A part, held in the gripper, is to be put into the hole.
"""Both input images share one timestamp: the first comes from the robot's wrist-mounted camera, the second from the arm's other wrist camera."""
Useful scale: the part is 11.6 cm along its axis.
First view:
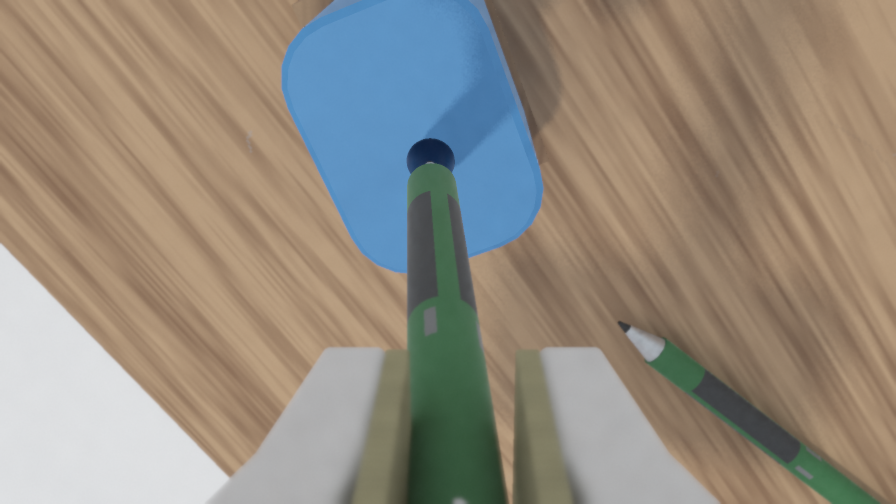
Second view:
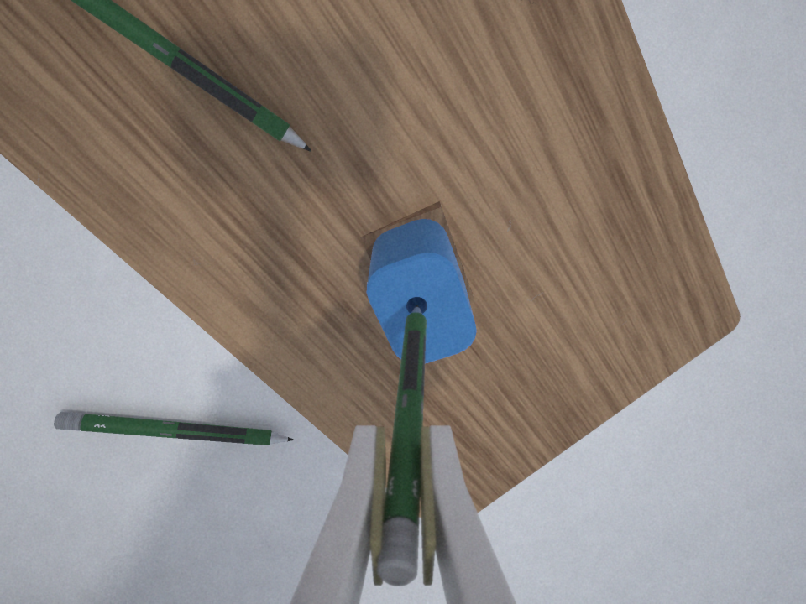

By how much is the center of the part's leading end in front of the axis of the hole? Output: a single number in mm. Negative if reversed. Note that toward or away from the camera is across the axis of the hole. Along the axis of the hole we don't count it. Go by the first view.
-0.2
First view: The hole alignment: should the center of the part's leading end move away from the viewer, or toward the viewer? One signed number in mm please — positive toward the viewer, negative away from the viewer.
0.2
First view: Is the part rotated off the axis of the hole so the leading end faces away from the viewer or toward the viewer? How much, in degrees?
0°
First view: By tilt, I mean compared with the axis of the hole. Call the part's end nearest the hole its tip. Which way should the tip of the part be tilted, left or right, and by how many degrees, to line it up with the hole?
Right, 4 degrees
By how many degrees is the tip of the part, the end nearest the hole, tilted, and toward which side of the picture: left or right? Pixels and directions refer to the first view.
4° to the left
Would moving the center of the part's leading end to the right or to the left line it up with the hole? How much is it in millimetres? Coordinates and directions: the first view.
right, 0.1 mm
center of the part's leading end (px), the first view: (429, 162)
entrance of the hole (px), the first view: (430, 161)
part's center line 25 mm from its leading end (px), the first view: (433, 213)
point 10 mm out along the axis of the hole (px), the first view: (428, 179)
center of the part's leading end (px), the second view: (417, 305)
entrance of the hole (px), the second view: (416, 306)
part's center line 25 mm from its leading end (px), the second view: (414, 337)
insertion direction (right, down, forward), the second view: [0.00, -0.48, 0.88]
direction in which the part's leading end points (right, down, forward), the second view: [0.06, -0.48, 0.88]
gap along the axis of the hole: 0.2 mm
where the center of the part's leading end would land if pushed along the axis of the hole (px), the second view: (417, 305)
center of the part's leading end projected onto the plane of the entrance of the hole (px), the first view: (429, 162)
